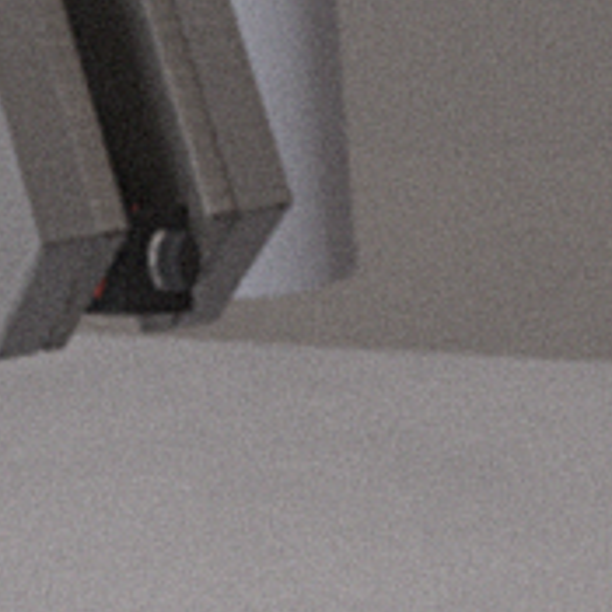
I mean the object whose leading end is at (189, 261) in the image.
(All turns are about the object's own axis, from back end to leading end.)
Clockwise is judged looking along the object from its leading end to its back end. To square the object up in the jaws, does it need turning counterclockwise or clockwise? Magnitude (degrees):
6° counterclockwise
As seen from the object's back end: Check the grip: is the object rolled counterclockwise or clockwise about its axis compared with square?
Counterclockwise
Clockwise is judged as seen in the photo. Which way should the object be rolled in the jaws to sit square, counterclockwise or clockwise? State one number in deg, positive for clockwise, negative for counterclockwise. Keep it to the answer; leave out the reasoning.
-6
